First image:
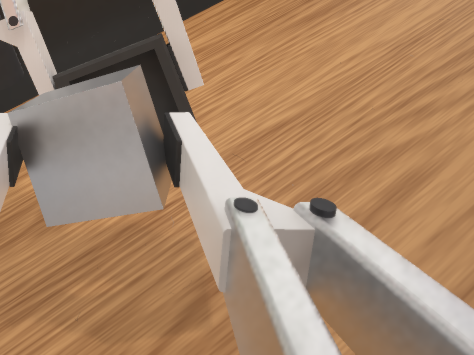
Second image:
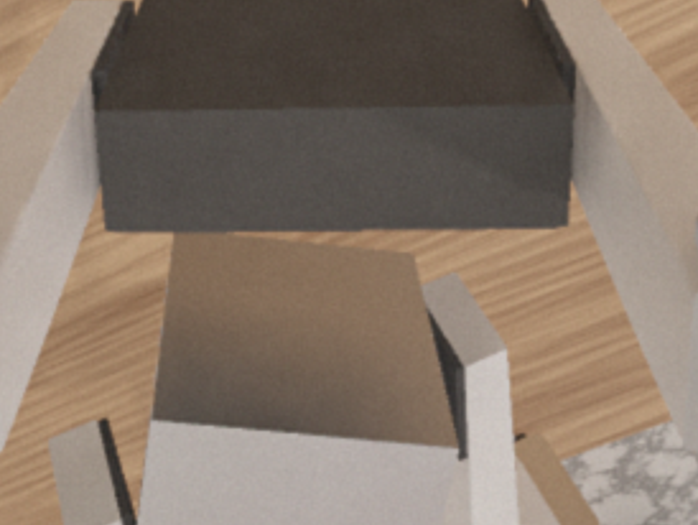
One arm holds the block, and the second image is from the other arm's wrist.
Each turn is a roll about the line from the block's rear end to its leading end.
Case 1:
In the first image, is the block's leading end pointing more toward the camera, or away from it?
Away
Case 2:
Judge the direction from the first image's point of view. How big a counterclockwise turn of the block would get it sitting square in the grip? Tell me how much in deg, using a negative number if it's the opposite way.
-19
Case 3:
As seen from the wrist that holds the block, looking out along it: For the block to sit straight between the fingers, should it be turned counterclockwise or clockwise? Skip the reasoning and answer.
Clockwise
